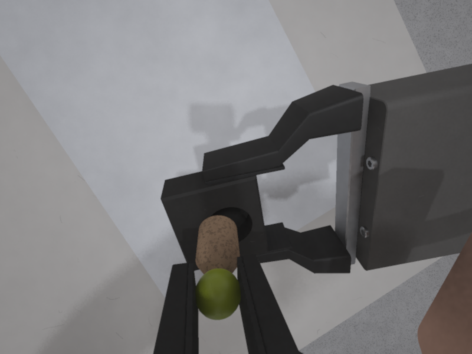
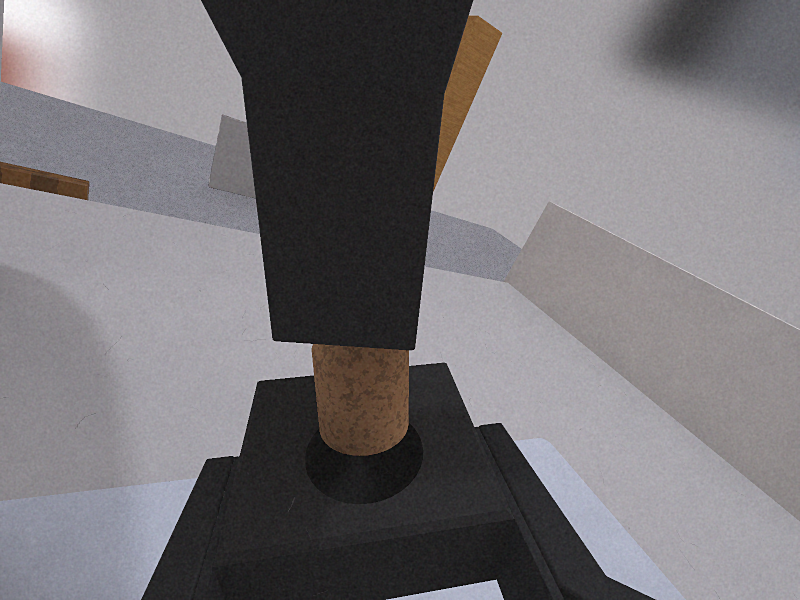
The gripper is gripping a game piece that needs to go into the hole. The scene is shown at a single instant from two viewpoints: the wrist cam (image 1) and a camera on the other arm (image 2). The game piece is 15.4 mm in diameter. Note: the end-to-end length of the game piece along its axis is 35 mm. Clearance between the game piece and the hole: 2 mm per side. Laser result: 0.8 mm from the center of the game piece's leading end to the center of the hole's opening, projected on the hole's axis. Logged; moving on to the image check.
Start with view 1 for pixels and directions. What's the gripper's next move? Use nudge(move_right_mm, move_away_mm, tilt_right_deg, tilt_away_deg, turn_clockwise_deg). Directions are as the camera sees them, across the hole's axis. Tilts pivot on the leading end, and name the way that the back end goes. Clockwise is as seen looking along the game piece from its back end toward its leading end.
nudge(4.9, 0.0, 5, 0, 0)
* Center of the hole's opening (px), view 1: (229, 226)
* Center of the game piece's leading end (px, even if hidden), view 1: (218, 230)
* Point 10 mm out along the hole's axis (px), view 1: (233, 243)
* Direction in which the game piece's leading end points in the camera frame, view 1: [-0.07, -0.46, 0.88]
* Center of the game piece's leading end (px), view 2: (364, 425)
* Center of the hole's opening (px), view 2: (364, 450)
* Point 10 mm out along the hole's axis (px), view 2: (362, 404)
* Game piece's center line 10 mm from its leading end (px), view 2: (362, 376)
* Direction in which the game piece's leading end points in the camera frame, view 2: [0.00, 0.92, 0.39]
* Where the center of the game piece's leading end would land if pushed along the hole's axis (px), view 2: (364, 428)
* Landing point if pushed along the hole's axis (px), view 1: (217, 228)
